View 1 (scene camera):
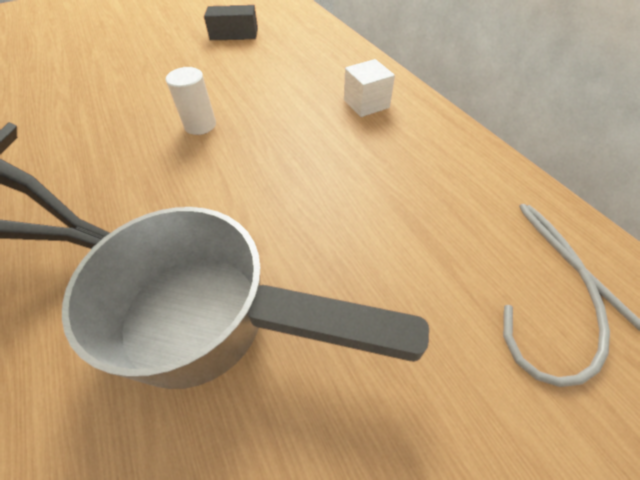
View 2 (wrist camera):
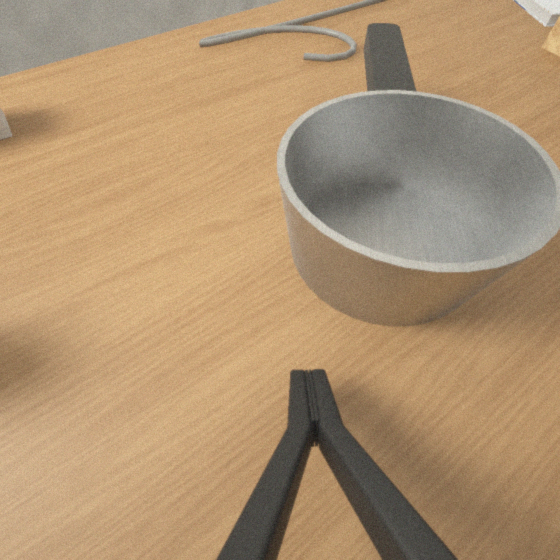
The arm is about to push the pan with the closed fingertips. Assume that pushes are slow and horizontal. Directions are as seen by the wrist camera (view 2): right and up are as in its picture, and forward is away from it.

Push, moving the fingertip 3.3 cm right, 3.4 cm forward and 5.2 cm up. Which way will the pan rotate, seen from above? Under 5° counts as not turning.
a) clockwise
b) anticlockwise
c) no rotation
c

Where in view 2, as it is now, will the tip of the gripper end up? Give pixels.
(368, 254)

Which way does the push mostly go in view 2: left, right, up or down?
up

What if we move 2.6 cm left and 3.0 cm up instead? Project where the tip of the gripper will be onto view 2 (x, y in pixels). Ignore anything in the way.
(240, 303)
